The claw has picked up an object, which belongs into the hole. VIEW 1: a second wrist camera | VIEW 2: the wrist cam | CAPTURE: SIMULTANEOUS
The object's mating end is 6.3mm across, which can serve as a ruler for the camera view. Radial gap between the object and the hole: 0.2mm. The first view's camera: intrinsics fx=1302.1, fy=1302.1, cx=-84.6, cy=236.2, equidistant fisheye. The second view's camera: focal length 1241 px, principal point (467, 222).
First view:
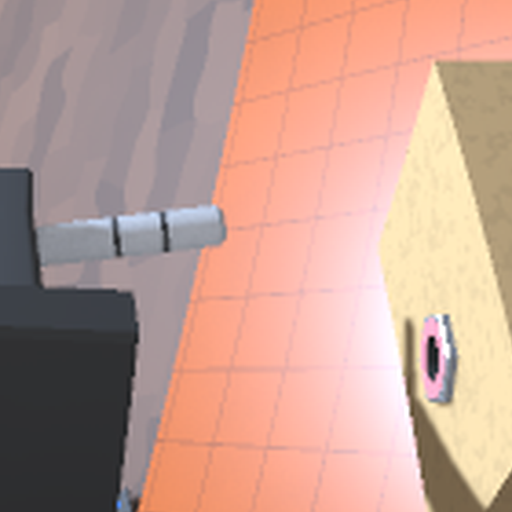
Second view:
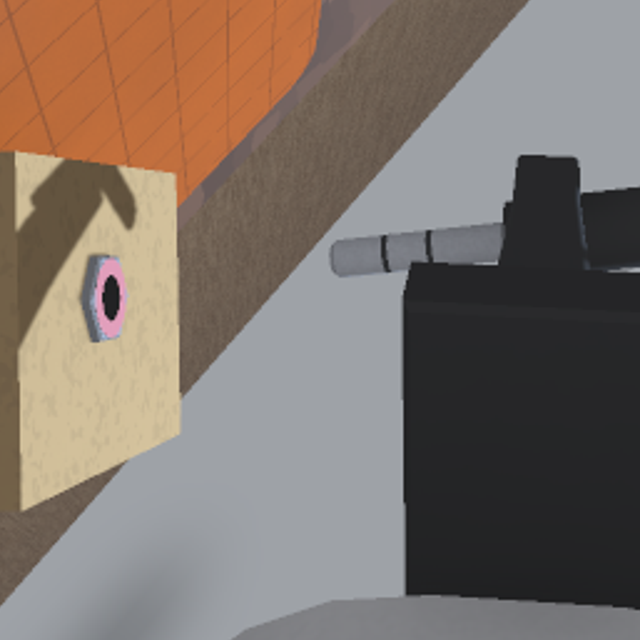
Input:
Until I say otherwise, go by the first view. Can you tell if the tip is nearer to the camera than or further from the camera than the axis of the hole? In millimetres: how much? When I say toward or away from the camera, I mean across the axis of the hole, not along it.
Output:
19.5 mm further

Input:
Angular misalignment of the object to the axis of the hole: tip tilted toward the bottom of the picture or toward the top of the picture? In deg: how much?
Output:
5° up

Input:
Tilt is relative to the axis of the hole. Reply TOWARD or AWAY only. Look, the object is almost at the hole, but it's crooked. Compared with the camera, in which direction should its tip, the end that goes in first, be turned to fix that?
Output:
AWAY

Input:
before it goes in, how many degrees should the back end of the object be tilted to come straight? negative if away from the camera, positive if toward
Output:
+2°
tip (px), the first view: (224, 224)
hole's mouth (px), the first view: (432, 358)
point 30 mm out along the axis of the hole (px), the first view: (228, 366)
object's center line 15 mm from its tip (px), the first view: (129, 236)
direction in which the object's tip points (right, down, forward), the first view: [0.98, -0.12, -0.13]
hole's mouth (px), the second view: (111, 297)
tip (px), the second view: (332, 259)
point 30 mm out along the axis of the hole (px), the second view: (311, 294)
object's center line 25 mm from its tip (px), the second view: (479, 244)
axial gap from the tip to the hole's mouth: 27.3 mm
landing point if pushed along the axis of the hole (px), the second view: (174, 262)
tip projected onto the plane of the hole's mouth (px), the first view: (392, 220)

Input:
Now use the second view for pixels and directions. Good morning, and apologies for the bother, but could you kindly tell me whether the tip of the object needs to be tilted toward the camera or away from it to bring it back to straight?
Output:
Toward

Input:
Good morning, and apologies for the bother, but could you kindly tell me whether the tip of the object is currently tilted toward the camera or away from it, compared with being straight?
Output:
Away

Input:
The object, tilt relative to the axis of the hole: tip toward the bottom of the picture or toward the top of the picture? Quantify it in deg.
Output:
5° down

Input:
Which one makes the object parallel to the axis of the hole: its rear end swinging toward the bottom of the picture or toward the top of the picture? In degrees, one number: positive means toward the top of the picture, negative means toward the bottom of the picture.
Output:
-5
